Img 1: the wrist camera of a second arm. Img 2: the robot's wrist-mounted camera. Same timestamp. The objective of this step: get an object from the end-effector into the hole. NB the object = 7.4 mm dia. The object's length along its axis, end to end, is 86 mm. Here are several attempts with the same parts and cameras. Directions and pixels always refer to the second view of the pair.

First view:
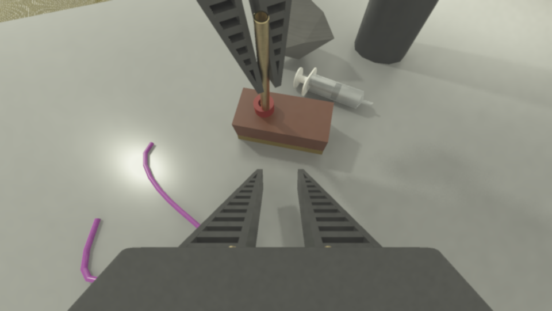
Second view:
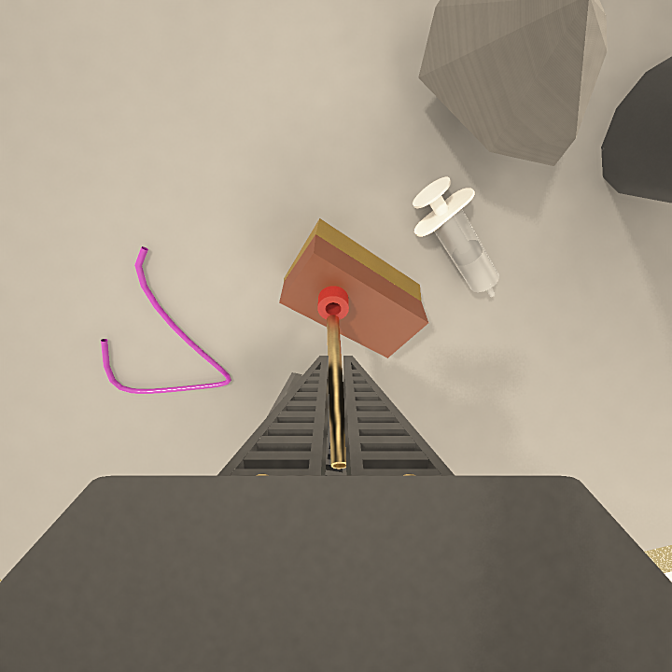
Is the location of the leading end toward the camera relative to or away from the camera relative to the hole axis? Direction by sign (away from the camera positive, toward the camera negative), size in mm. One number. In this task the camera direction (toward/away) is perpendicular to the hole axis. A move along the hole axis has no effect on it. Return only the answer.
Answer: 6.3

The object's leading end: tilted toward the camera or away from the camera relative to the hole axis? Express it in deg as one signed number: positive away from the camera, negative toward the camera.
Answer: -5

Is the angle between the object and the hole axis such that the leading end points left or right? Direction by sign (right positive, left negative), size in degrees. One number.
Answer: -2

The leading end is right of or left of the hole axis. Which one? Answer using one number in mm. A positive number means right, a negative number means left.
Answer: -0.2

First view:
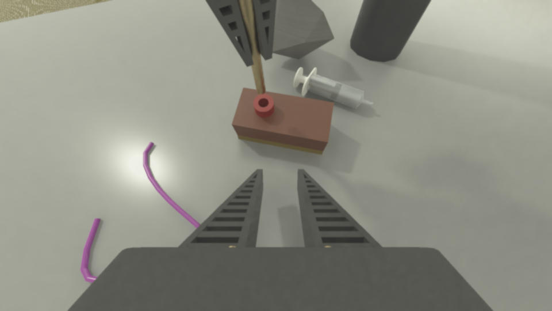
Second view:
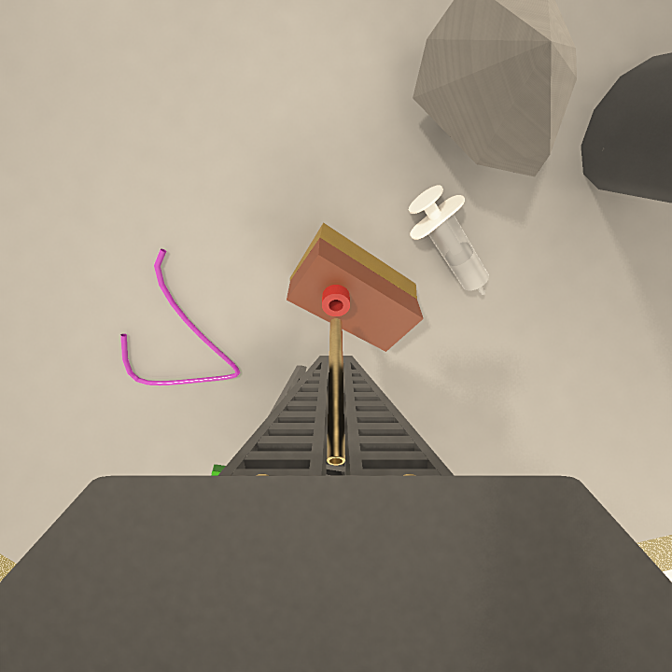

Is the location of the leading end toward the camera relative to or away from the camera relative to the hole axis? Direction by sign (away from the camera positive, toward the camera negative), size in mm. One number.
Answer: 0.0

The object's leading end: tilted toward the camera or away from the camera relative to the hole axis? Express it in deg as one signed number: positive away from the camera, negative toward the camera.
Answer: 0

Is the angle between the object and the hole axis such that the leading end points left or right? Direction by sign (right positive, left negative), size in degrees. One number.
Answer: 0

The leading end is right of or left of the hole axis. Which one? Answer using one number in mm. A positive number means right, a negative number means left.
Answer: 0.0

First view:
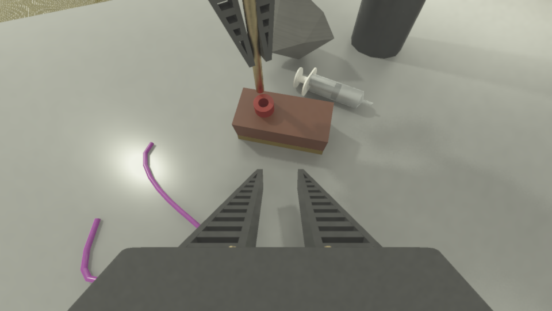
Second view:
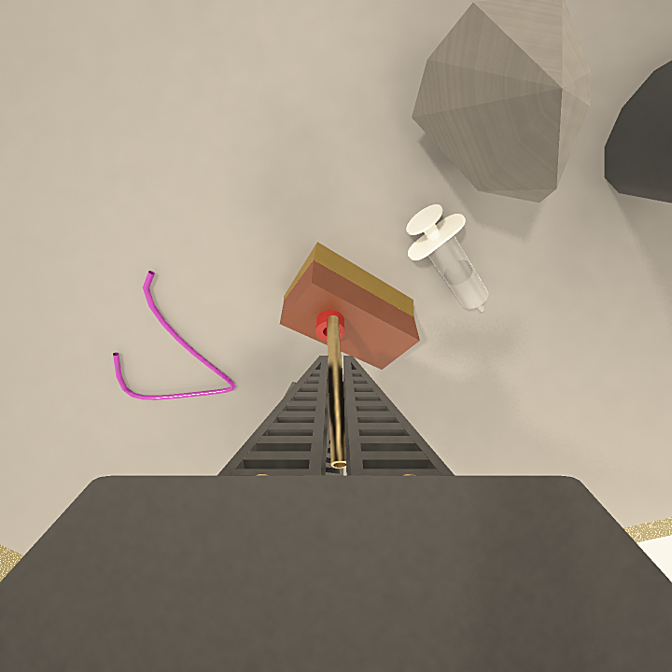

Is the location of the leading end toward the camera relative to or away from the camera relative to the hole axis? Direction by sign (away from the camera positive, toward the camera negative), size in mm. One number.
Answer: -12.2

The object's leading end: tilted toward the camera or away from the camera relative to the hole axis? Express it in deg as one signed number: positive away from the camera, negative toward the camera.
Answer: 0

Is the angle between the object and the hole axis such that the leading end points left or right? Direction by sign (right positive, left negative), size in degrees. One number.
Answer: -2

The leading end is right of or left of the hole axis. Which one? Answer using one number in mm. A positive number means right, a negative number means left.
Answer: 1.4
